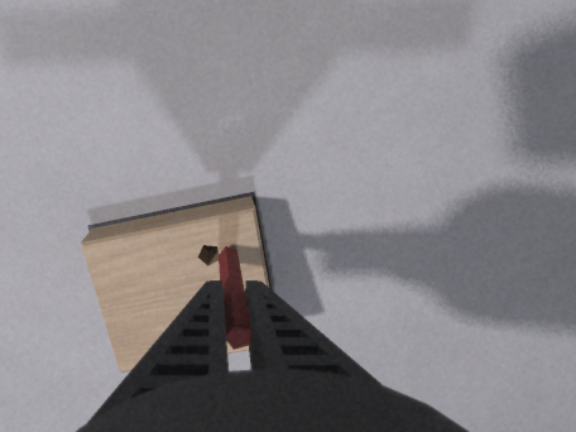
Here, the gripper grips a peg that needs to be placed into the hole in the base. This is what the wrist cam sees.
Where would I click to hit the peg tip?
(228, 255)
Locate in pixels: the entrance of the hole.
(209, 254)
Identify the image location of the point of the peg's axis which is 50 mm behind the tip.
(236, 317)
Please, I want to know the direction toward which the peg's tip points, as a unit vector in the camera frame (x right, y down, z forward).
[0.01, -0.34, 0.94]
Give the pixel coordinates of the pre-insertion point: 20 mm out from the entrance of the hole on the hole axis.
(209, 275)
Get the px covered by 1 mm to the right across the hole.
2.9
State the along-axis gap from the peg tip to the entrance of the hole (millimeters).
2.9 mm
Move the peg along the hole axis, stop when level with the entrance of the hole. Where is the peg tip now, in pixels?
(228, 252)
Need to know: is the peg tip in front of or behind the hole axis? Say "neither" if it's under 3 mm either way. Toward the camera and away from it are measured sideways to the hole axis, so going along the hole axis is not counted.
neither
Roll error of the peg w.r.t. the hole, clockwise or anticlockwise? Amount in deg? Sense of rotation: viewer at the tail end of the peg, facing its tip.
clockwise, 11 deg
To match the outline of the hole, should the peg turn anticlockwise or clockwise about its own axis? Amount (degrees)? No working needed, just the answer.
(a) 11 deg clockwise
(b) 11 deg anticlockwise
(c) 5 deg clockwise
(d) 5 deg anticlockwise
b
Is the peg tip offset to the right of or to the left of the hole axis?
right
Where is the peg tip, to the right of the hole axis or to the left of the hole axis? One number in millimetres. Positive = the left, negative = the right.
-6.7
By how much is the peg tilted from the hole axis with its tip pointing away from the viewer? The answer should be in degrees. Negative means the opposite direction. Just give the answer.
0
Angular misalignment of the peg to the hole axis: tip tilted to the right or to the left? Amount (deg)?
0 deg
